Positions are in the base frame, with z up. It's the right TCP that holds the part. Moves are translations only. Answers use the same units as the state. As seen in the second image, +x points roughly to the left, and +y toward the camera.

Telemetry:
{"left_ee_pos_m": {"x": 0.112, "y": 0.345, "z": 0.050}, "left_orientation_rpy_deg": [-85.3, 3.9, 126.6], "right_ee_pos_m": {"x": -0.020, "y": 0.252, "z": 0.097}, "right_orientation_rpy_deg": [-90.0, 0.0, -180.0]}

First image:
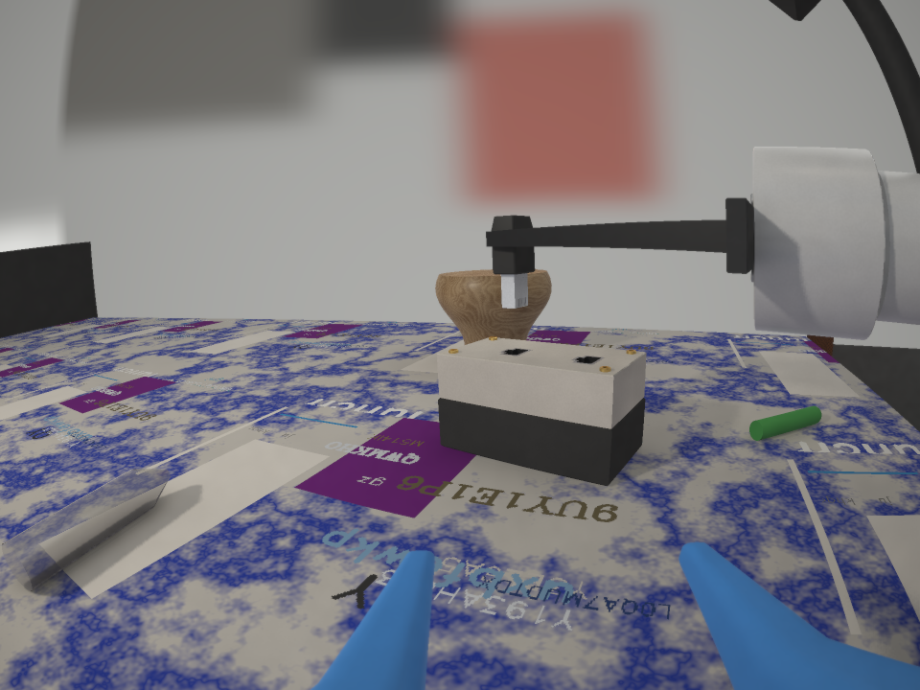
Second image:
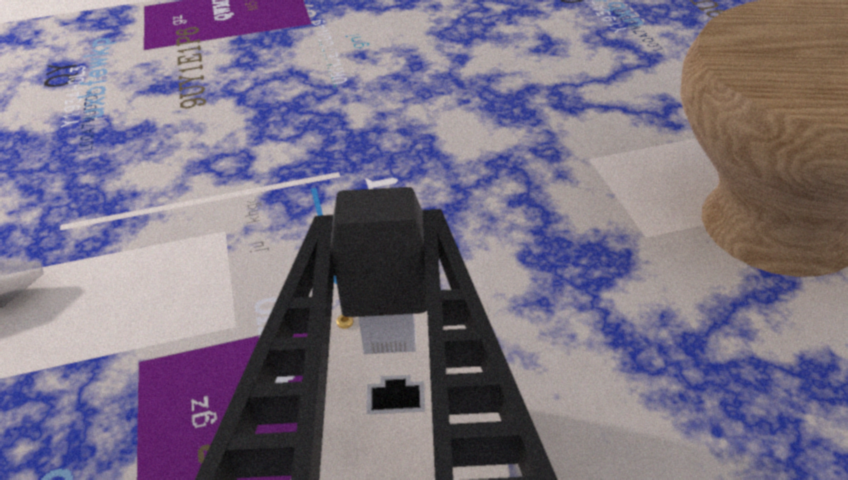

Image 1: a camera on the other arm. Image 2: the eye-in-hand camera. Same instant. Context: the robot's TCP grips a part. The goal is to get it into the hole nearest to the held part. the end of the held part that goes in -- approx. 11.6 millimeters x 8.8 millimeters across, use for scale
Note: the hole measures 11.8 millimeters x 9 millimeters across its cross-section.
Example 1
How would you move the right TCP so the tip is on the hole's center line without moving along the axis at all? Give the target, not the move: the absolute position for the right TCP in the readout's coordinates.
{"x": -0.020, "y": 0.252, "z": 0.097}
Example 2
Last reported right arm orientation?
[-90.0, 0.0, -180.0]
